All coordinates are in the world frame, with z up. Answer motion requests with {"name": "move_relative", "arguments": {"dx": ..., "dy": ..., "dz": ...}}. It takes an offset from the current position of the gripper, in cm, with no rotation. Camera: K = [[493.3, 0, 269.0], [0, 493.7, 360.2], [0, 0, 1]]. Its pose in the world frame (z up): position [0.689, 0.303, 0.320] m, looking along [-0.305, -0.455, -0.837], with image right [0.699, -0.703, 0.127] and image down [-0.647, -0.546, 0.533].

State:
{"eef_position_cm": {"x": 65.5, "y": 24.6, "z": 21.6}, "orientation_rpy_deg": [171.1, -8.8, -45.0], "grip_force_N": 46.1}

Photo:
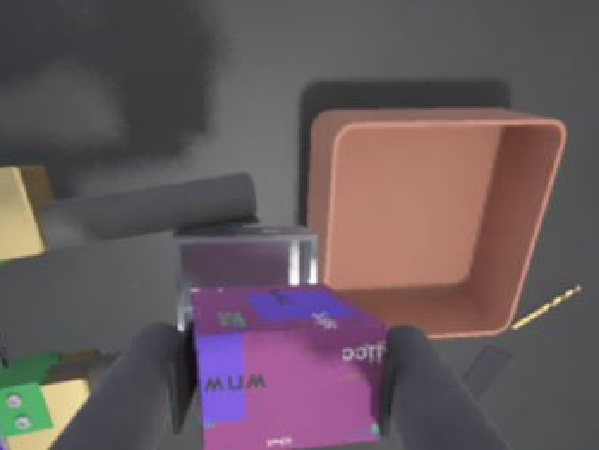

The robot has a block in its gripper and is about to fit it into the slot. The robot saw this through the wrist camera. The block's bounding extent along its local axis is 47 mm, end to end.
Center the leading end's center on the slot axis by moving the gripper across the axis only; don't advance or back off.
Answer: {"name": "move_relative", "arguments": {"dx": 0.5, "dy": 0.7, "dz": -0.2}}
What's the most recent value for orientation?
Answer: [171.1, -8.8, -45.0]
